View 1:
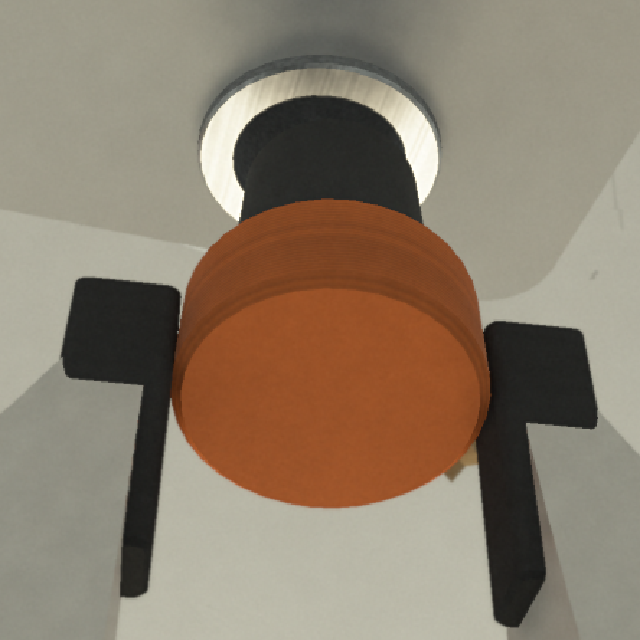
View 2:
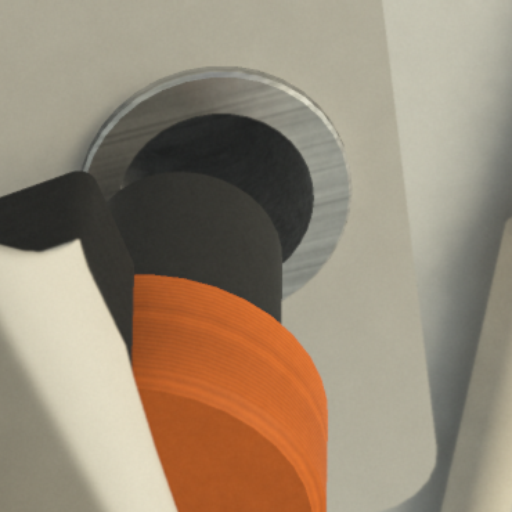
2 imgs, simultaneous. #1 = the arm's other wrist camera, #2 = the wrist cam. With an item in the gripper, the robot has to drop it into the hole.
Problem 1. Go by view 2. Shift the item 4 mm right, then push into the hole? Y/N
No. Swing the item's rear end 11 degrees right and 4 degrees closer to the camera, pivoting on its leading end. Then make that move, and push it straight in.
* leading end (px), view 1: [330, 195]
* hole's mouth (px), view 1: [319, 164]
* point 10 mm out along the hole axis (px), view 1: [318, 225]
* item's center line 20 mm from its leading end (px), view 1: [330, 308]
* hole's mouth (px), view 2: [215, 207]
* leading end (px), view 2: [185, 256]
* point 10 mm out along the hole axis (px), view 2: [225, 255]
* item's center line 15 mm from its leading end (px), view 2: [167, 355]
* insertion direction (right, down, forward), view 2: [-0.05, -0.61, 0.79]
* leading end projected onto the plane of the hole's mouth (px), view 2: [178, 213]
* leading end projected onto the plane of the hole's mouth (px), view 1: [331, 140]
